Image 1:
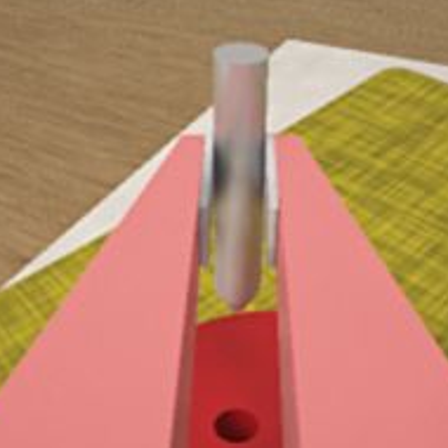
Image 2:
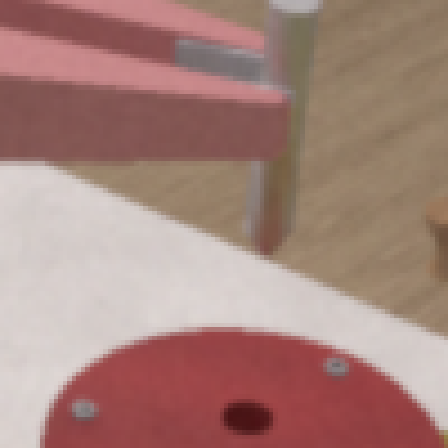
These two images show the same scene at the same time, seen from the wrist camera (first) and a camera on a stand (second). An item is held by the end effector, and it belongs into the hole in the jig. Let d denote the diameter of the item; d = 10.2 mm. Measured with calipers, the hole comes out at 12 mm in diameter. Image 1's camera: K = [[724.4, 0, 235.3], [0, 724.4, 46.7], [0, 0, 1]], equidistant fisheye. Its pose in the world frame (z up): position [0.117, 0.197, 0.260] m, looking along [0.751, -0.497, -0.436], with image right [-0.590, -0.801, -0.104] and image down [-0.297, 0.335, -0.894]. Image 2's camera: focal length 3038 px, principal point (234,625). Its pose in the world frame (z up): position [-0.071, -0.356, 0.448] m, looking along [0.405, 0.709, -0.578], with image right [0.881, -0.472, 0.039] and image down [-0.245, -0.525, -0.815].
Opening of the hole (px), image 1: (236,425)
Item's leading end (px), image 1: (237,305)
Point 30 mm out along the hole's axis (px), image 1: (238,349)
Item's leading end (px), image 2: (265,251)
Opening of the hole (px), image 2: (247,417)
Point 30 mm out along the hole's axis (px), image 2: (260,309)
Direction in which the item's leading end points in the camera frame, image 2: [-0.09, 0.74, 0.67]
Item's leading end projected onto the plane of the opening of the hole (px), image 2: (246,416)
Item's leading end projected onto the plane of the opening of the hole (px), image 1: (234,427)
